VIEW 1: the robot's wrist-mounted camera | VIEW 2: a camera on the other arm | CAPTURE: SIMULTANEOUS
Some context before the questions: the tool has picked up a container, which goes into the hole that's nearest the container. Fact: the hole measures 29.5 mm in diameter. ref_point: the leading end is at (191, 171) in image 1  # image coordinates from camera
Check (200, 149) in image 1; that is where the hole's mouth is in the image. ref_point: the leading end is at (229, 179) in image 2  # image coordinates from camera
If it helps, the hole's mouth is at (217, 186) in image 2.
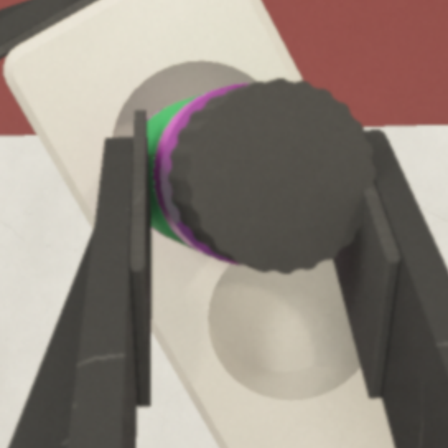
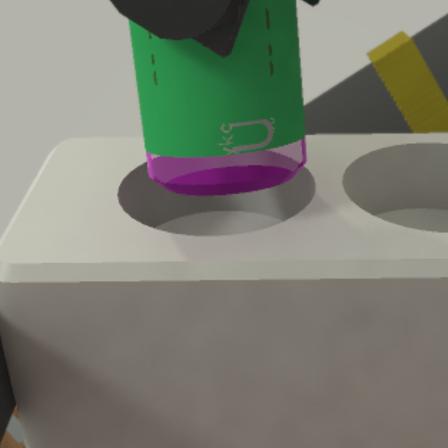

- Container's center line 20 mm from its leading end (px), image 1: (220, 173)
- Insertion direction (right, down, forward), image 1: [-0.03, -0.15, 0.99]
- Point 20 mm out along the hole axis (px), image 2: (210, 55)
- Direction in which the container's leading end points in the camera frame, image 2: [0.08, 0.96, 0.28]
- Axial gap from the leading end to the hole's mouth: 2.5 mm
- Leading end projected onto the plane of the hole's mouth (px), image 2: (230, 194)
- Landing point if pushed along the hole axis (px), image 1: (191, 168)

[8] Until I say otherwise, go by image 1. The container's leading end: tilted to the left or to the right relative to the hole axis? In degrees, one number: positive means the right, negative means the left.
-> -10.2

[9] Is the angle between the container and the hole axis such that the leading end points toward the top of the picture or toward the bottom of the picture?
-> Down

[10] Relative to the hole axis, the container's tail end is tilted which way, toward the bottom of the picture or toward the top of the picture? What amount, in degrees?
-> 10.1° up

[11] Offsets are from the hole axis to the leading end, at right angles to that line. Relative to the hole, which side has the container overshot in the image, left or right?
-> Left

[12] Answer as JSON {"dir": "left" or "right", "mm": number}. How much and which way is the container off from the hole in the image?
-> {"dir": "left", "mm": 1.5}

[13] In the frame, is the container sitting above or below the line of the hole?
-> Below

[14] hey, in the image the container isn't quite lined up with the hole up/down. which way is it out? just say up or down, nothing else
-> down
